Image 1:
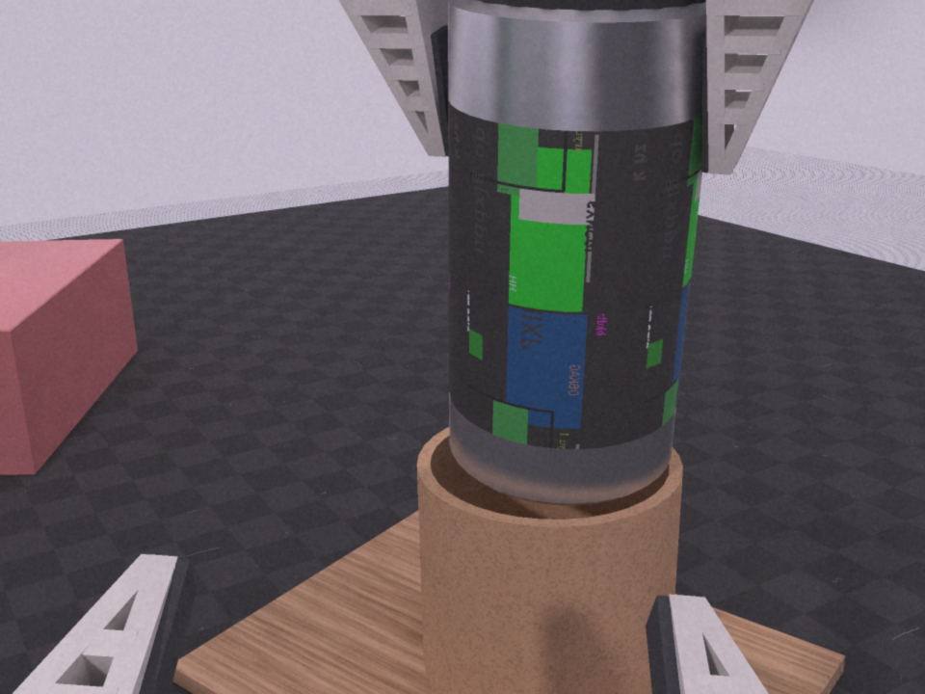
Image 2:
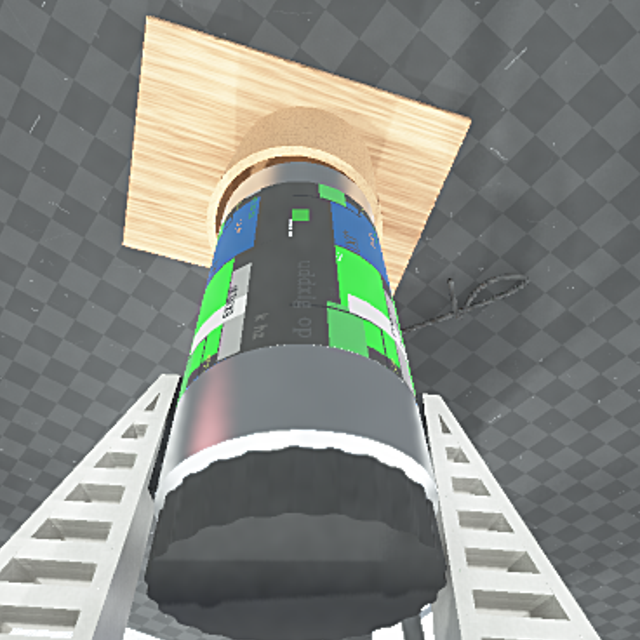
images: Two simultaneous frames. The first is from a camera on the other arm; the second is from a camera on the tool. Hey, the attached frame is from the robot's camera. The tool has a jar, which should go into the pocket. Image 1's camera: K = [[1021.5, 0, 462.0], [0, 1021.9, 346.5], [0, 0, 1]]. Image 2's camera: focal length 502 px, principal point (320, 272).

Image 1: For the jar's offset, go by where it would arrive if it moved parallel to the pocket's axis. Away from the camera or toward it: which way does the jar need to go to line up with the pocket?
toward
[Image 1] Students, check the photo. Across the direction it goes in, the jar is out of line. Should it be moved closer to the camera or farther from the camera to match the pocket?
Closer
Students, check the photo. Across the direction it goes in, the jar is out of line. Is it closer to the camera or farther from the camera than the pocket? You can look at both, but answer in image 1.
Farther
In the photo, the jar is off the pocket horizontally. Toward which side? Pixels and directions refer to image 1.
The right side
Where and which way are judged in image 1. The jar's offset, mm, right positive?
2.8 mm
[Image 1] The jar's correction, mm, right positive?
-2.8 mm
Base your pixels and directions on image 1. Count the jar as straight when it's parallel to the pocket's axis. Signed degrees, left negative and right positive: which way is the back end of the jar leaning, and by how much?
+2°
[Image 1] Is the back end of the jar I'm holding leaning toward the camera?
Yes.
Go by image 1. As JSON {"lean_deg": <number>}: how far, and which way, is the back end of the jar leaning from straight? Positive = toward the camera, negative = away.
{"lean_deg": 6}
